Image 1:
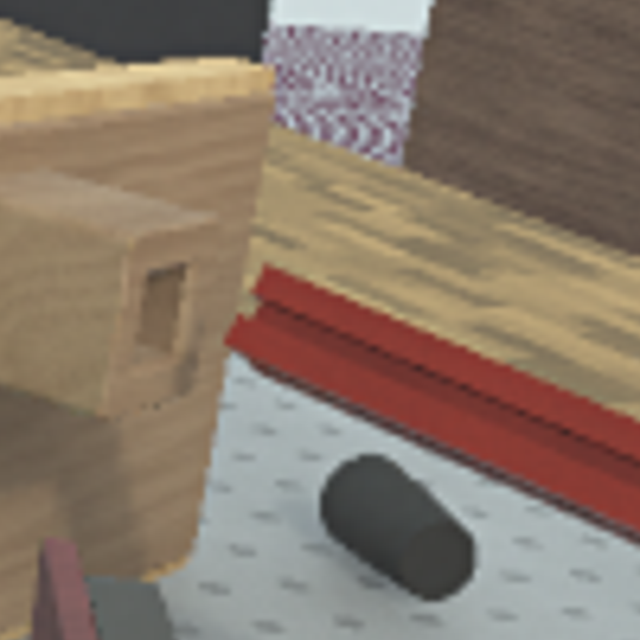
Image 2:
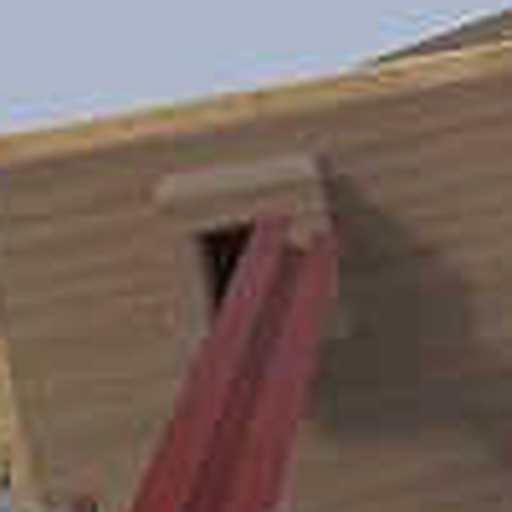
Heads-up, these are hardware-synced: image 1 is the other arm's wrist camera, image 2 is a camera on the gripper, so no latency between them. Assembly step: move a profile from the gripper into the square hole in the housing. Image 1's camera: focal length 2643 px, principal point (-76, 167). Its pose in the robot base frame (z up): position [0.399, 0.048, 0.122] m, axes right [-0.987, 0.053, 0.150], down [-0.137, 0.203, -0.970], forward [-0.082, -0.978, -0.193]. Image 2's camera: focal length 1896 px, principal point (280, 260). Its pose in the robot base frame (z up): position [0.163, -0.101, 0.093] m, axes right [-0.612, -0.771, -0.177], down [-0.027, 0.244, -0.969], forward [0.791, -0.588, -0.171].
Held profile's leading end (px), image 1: (262, 319)
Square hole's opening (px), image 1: (164, 318)
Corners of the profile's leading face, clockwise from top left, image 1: (266, 262), (300, 296), (258, 374), (222, 342)
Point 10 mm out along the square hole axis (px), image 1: (244, 342)
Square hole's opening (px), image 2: (250, 271)
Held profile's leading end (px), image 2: (290, 263)
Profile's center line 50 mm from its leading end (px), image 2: (239, 411)
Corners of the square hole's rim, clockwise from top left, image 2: (201, 237), (285, 222), (300, 305), (216, 320)
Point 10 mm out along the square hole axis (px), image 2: (251, 286)
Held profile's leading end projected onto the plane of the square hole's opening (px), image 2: (288, 250)
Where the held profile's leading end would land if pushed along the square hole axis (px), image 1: (189, 297)
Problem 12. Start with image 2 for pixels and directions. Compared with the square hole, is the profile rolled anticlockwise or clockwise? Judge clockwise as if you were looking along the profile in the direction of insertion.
Clockwise
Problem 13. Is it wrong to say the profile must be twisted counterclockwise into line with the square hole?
No
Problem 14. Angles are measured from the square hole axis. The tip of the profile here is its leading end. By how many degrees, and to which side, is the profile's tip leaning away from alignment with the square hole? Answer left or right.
6.6 degrees, right
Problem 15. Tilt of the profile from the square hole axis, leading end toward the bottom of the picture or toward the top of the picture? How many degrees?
Up, 5.8°
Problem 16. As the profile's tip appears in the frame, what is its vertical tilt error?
Tip tilted up
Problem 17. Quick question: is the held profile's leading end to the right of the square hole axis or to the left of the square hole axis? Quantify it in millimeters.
Right, 4.6 mm
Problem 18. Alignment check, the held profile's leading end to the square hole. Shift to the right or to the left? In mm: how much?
Left, 4.6 mm
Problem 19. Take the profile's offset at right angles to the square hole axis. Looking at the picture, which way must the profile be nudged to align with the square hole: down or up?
Down
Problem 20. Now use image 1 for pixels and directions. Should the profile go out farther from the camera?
No
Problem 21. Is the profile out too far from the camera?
Yes
